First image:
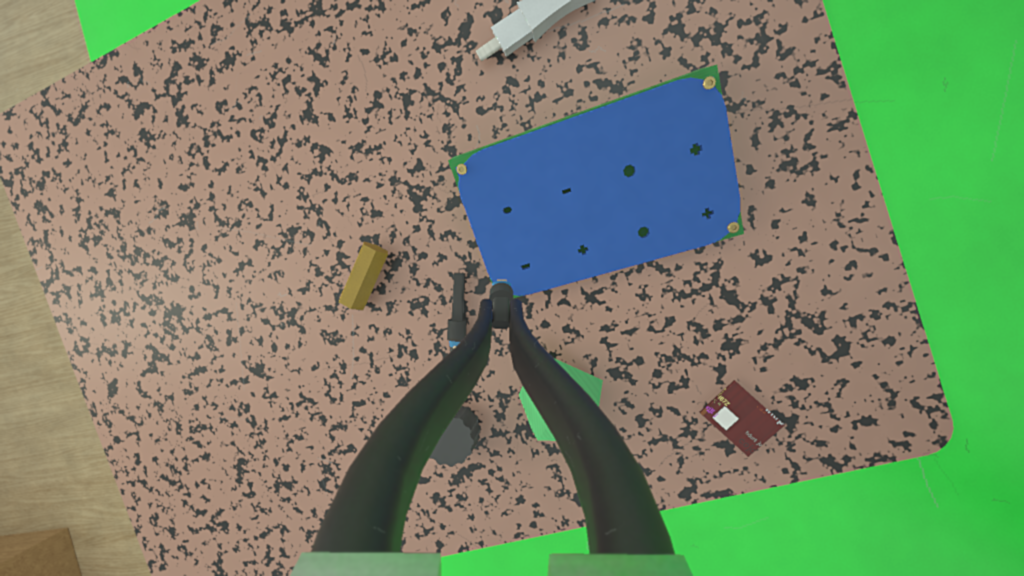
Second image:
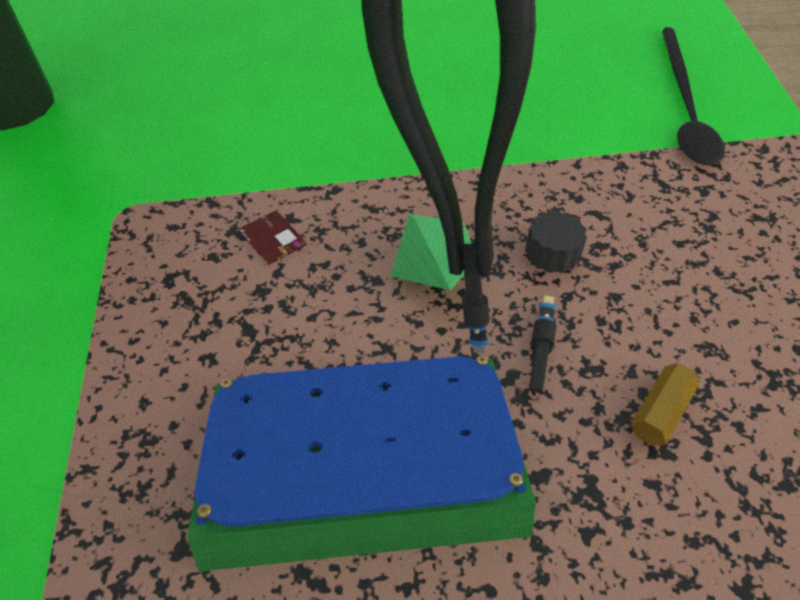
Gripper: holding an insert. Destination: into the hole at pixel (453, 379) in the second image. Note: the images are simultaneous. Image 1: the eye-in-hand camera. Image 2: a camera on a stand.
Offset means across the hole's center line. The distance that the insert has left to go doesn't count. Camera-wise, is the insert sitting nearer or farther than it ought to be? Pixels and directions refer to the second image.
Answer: farther

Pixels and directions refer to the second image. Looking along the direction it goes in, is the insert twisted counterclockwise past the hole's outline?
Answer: No.

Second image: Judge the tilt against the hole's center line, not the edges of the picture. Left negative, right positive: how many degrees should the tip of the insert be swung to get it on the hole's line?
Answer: -6.4°

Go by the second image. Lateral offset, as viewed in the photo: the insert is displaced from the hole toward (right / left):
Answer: Right

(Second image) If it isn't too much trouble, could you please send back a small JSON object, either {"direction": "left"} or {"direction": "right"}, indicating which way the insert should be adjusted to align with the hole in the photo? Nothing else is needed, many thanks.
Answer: {"direction": "left"}

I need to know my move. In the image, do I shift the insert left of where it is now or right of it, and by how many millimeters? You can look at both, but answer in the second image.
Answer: Left of it, 10.9 mm
